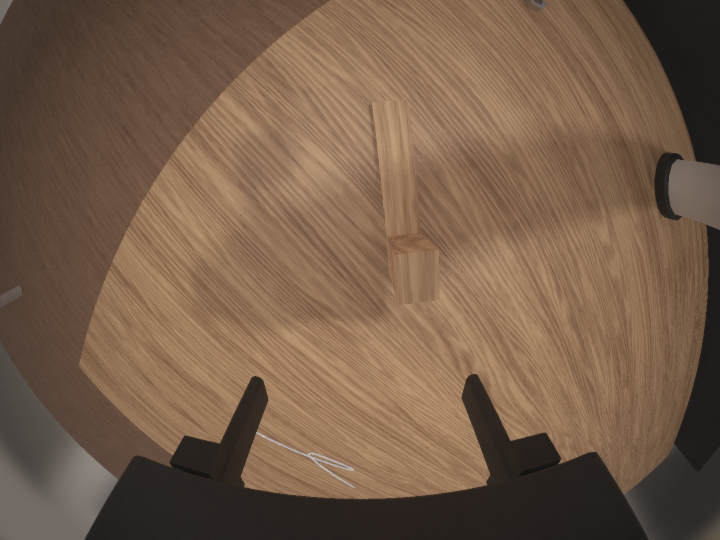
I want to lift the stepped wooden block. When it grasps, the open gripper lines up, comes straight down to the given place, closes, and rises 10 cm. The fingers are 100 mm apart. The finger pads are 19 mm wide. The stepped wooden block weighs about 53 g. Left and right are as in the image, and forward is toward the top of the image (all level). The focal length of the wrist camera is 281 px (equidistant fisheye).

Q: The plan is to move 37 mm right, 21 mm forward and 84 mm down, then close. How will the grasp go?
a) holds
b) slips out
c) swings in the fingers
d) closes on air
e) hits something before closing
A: a
